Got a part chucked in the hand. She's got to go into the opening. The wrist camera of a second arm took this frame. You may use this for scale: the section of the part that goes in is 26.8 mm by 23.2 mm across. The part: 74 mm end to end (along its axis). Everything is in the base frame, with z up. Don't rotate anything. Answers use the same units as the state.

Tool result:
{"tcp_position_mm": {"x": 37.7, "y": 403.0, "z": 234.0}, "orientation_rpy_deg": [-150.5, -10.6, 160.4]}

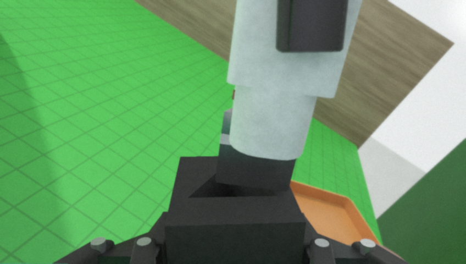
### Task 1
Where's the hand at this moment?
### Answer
{"x": 37.7, "y": 403.0, "z": 234.0}
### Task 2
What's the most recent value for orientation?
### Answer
[-150.5, -10.6, 160.4]
